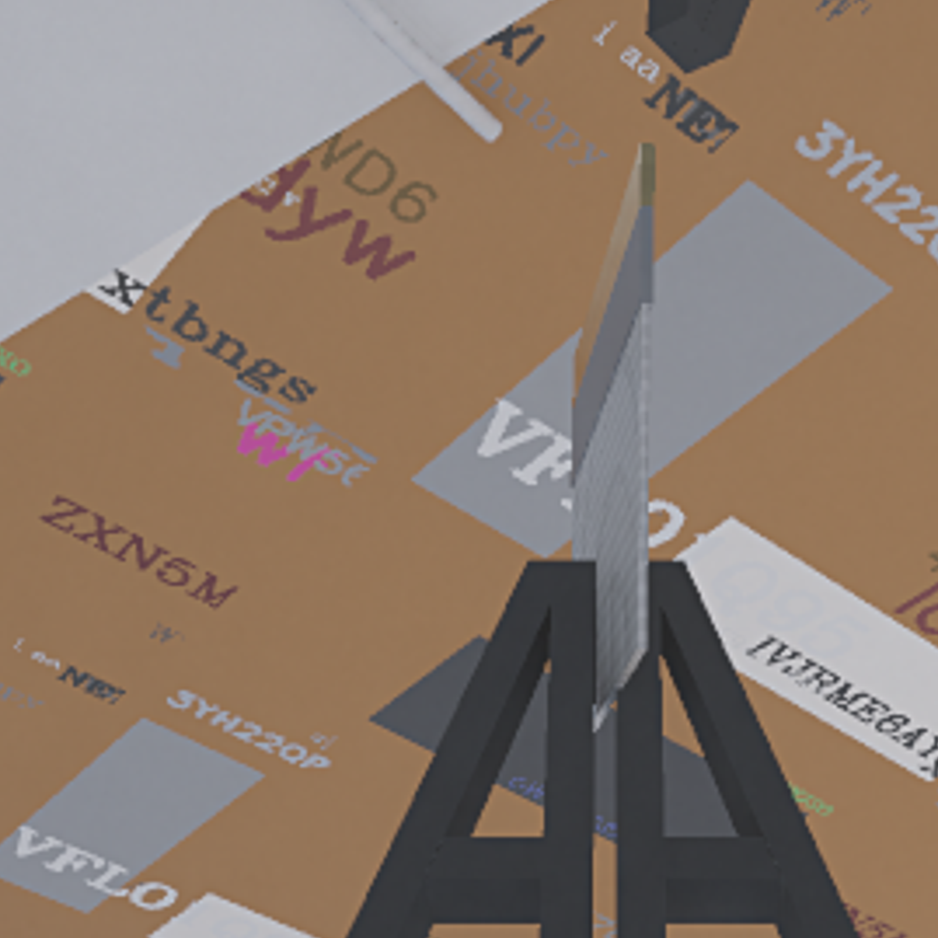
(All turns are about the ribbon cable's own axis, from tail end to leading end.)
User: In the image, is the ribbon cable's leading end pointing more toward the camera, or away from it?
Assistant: Away
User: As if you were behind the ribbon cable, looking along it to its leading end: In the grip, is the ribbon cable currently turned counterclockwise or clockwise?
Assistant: Clockwise
